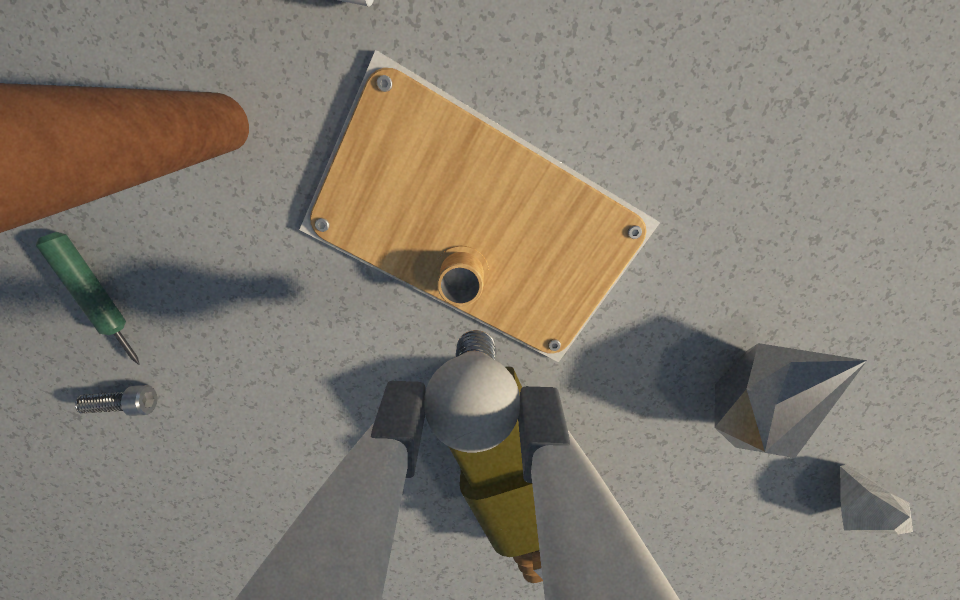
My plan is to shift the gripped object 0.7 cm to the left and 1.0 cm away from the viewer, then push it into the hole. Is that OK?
Not yet. That move goes the wrong way. Tilt the gripped object's back end 4.8° toward the viewer, pivoting on its leading end. Shift the gripped object 0.7 cm to the left and 1.0 cm toward the viewer. Then slide it straight in.
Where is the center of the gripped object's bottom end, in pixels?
[476, 345]
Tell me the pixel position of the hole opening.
[460, 285]
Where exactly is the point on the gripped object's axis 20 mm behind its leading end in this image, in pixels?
[473, 386]
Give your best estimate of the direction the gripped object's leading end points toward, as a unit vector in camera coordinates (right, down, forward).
[0.03, -0.49, 0.87]
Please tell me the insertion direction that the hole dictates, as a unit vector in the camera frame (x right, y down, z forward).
[0.01, -0.41, 0.91]
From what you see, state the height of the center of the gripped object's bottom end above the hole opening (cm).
2.4
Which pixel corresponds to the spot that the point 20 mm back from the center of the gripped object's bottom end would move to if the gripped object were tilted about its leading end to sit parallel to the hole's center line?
[474, 381]
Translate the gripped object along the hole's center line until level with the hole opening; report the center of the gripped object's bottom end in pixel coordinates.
[477, 312]
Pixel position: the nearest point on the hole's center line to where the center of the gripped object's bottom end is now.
[456, 315]
